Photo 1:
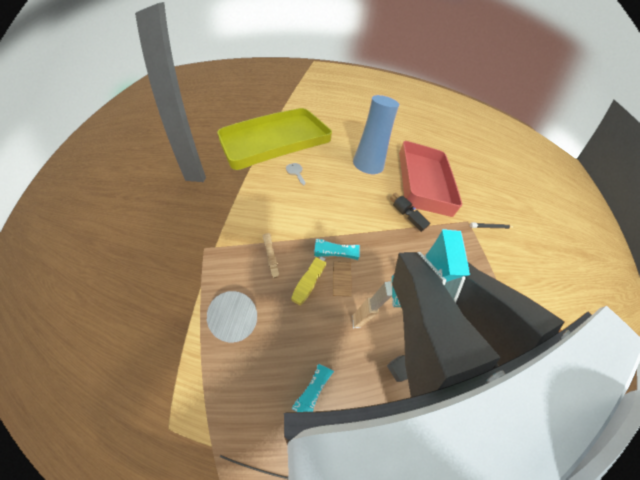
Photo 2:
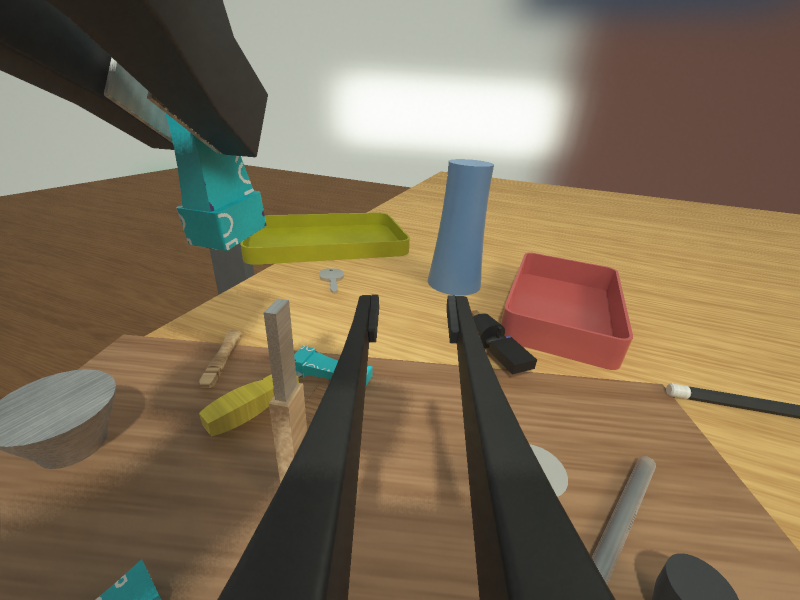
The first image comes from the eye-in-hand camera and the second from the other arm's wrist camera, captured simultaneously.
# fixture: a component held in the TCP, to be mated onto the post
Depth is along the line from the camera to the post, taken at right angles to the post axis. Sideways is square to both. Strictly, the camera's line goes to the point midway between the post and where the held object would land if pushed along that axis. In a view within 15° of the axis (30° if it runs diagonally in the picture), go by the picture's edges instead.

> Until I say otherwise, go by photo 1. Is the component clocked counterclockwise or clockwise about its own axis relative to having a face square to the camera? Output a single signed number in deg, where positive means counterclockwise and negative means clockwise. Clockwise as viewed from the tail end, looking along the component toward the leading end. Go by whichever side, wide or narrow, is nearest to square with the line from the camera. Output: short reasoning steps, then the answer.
Across its leading end, its midline runs from (401, 275) to (403, 307)
Square to the camera, that would run from (393, 277) to (411, 305)
So it's rolled about 33° clockwise
Answer: -33
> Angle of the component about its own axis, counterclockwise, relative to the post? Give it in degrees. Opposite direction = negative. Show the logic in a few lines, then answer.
Across its leading end, its midline runs from (401, 275) to (403, 307)
Matched to the post, that would run from (399, 275) to (405, 307)
So it's rolled about 7° clockwise
Answer: -7
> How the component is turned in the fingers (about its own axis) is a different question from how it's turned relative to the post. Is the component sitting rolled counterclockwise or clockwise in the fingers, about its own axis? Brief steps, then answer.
Across its leading end, its midline runs from (401, 275) to (403, 307)
Square in the fingers, that would run from (399, 275) to (405, 307)
So it's rolled about 7° clockwise
Answer: Clockwise
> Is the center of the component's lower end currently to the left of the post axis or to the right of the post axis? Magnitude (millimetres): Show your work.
Leading end at (402, 291), post at (389, 288)
Gap along the axis ≈ 29.8 mm
Pushed straight on, it lands at (385, 306)
Its miss has a component of 5.5 px left
Scale that way ≈ 1.36 px/mm
Offset = 5.5 / 1.36 = 4.0 mm
Answer: 4.0 mm left
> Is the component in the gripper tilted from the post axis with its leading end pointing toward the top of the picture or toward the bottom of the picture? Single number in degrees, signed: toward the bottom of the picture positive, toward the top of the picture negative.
-6
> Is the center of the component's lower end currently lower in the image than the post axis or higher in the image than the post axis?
Lower
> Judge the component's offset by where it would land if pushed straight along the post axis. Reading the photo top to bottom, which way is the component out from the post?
Toward the bottom
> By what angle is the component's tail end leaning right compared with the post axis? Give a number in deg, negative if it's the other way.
-1
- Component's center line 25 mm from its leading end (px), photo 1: (421, 277)
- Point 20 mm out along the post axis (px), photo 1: (399, 277)
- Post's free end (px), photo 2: (276, 306)
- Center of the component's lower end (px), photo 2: (229, 234)
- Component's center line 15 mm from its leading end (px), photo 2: (216, 182)
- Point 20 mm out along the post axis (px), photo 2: (270, 253)
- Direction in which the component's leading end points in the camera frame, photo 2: [-0.01, 0.83, 0.55]
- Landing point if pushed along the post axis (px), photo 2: (244, 322)
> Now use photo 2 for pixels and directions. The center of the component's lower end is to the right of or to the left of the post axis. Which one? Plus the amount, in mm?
10.9 mm left
